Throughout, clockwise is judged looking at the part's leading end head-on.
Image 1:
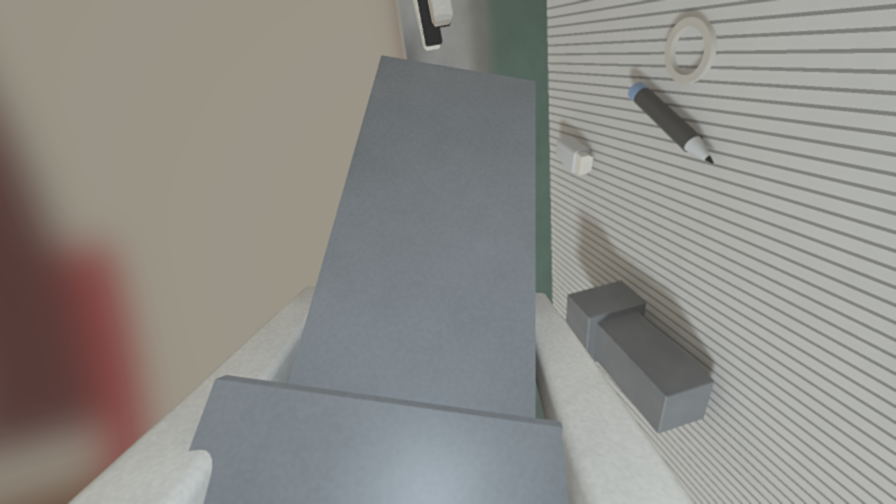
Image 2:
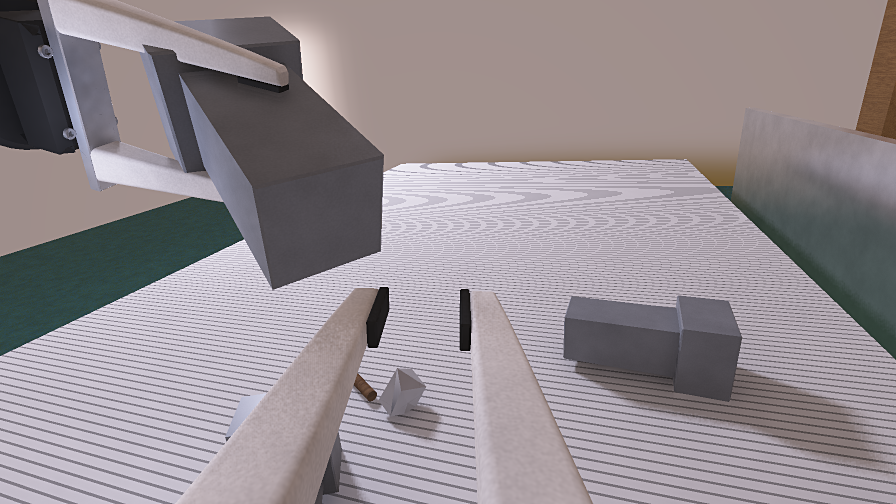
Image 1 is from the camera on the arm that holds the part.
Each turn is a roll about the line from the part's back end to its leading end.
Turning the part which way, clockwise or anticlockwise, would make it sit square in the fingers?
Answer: Clockwise
